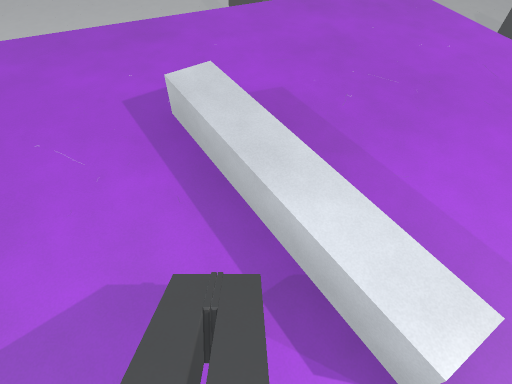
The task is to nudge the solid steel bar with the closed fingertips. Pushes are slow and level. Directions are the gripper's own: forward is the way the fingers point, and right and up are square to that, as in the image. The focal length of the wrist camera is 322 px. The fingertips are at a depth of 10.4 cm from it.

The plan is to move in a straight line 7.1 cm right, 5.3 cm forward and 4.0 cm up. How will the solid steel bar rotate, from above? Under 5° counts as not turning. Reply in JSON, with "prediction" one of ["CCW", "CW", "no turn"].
{"prediction": "CCW"}

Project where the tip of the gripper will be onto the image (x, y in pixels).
(381, 156)

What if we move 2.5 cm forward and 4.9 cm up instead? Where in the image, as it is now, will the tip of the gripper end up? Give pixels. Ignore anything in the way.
(222, 137)

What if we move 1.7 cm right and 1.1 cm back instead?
(274, 316)
